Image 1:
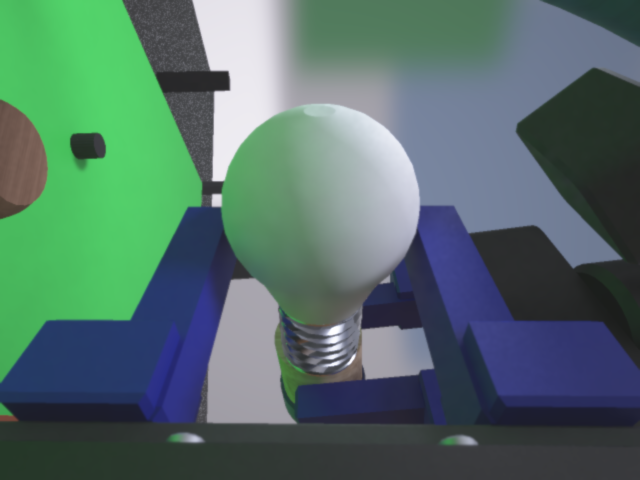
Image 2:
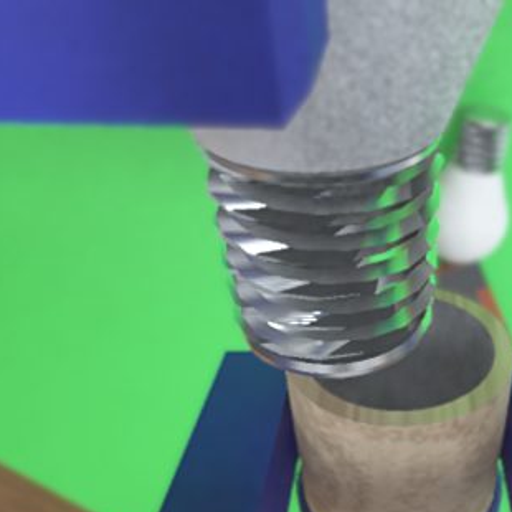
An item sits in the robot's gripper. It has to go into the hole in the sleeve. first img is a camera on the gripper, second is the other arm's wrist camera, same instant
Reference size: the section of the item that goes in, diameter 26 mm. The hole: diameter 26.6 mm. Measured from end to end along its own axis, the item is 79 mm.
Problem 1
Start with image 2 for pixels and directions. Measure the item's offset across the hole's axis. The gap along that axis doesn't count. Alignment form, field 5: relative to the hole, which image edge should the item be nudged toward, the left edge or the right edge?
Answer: Right edge
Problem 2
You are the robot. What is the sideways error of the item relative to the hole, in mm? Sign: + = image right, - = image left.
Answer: -8 mm
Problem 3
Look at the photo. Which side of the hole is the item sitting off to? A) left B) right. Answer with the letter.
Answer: A
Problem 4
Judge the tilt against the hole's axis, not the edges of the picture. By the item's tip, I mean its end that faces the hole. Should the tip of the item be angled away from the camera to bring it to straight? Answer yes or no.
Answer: no
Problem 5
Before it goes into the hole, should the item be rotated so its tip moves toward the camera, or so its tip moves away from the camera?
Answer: It should be rotated so its tip moves toward the camera.
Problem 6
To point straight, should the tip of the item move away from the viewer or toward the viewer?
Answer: toward
